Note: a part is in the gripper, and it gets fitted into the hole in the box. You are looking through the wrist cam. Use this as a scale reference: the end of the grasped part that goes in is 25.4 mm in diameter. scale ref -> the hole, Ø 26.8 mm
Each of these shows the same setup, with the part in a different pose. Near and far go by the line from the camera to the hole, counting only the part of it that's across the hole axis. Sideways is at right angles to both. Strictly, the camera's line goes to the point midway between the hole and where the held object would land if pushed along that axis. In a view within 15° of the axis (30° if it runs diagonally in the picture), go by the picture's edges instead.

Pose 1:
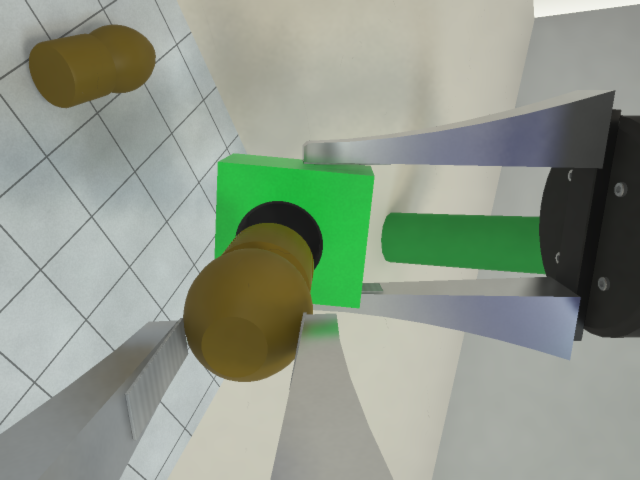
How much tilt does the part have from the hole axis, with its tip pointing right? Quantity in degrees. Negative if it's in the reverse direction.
0.0
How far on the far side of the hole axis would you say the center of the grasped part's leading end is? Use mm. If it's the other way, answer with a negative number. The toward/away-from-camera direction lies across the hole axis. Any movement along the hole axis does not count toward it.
0
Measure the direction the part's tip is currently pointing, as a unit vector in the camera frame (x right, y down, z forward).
[0.04, -0.26, 0.96]

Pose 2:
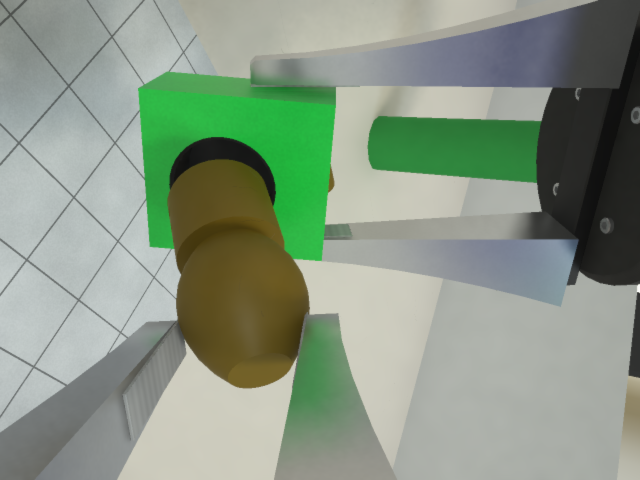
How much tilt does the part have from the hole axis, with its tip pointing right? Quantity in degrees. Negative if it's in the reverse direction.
-26.7
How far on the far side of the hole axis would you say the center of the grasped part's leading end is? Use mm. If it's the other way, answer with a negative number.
0
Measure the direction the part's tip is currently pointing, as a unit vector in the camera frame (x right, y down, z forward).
[-0.28, -0.72, 0.63]

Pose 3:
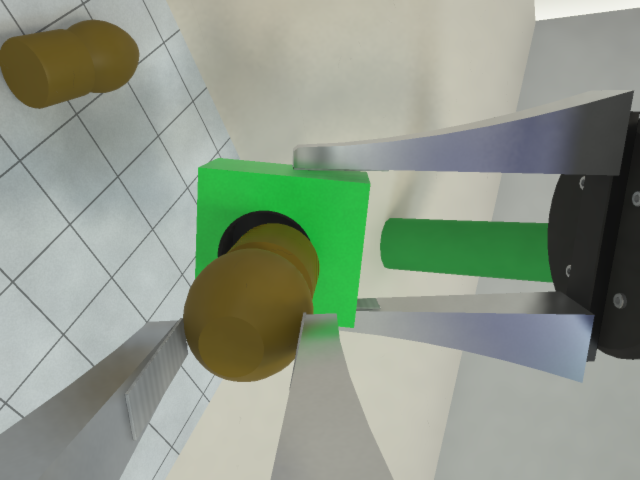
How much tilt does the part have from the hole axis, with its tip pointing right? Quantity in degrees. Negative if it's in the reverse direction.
2.2
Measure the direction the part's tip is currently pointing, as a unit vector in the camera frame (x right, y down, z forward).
[0.09, -0.26, 0.96]

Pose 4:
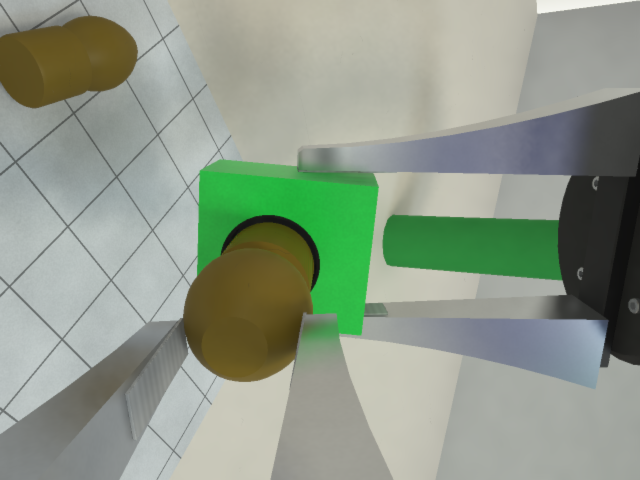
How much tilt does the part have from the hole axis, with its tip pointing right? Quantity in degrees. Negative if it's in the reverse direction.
0.0
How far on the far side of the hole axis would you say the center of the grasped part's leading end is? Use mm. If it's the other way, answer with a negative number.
0
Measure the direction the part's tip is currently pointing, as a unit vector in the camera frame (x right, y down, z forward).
[0.04, -0.27, 0.96]
